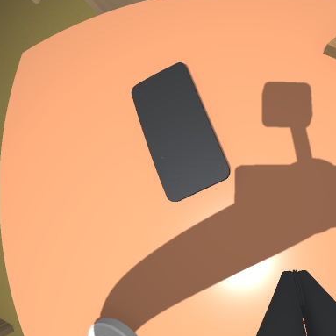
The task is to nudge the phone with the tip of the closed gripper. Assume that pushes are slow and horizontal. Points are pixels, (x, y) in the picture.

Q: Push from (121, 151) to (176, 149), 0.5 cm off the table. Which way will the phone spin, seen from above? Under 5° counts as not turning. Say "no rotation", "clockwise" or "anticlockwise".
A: anticlockwise
